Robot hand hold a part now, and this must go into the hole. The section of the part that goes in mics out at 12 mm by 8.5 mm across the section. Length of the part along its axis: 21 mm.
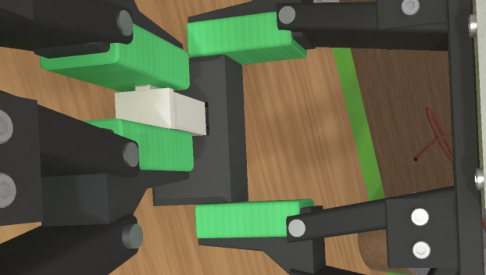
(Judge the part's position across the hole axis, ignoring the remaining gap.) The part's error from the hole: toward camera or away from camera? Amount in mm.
Toward camera, 2 mm.

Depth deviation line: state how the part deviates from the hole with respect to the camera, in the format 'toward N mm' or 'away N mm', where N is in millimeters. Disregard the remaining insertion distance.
toward 2 mm

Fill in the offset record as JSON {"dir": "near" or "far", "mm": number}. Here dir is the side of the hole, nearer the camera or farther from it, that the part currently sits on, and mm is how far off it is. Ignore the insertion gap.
{"dir": "near", "mm": 2}
